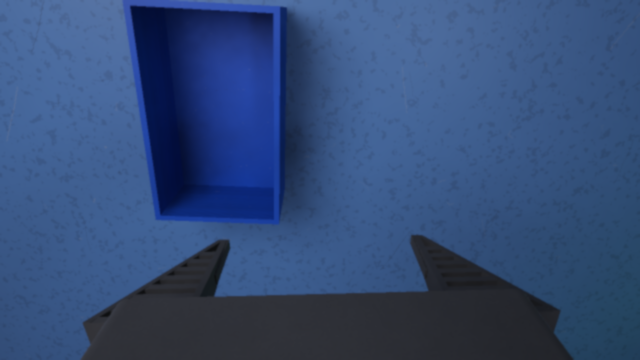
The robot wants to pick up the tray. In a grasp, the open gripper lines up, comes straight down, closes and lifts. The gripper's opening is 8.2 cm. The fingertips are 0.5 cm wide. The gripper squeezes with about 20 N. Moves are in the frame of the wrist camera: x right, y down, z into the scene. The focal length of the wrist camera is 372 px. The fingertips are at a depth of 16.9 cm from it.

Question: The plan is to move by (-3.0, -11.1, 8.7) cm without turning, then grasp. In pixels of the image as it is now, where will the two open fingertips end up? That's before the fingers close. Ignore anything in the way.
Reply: (217, 60) and (336, 57)

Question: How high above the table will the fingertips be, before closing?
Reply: 4.2 cm

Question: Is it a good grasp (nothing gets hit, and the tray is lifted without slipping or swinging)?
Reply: Yes.

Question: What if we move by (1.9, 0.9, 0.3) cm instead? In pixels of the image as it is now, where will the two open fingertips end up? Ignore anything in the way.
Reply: (273, 262) and (450, 258)

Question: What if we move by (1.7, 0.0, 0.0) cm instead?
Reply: (267, 243) and (448, 239)
